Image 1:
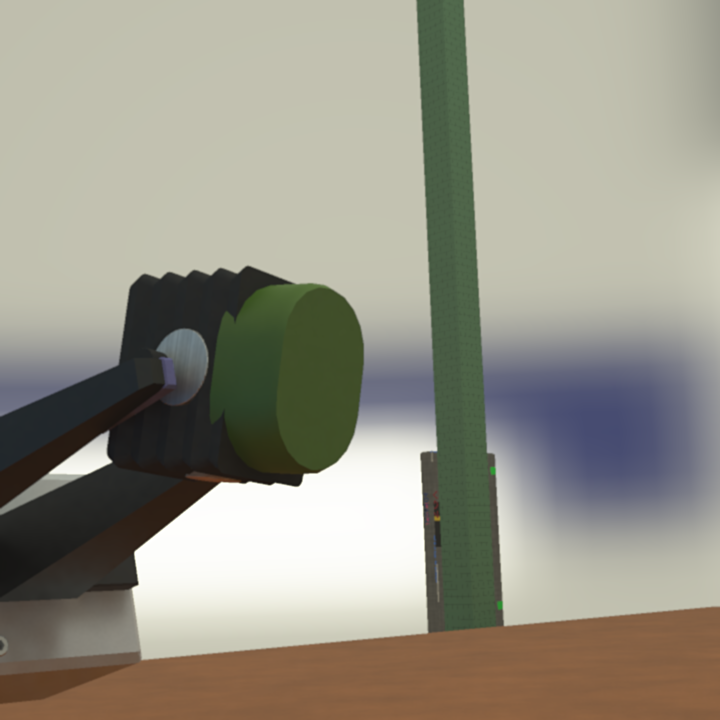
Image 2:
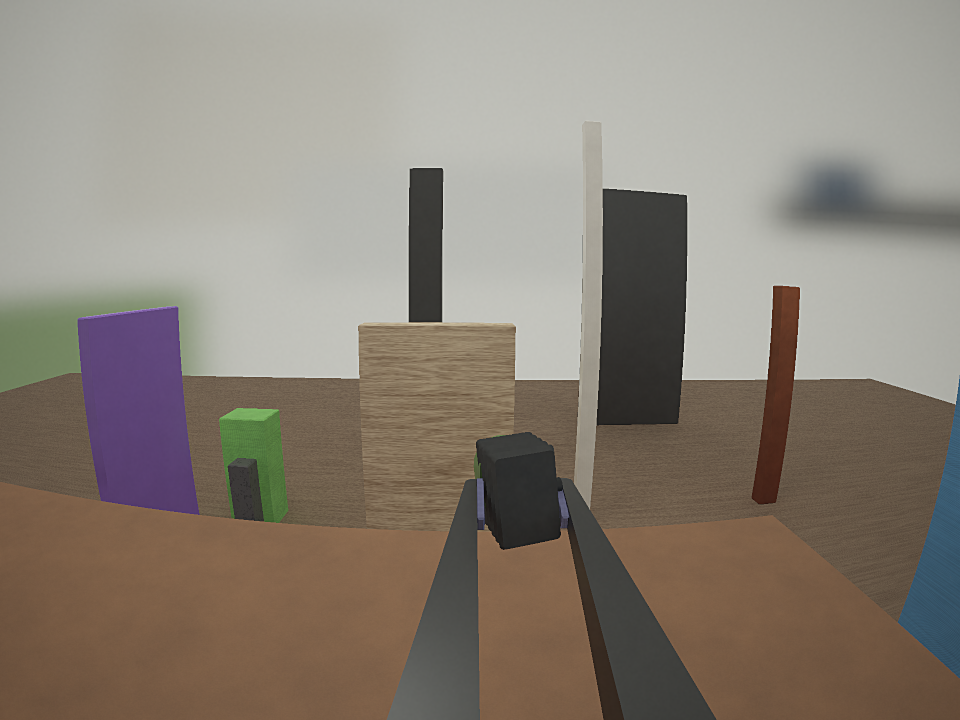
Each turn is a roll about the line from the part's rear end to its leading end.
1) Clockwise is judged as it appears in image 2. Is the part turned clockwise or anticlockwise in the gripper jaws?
Anticlockwise
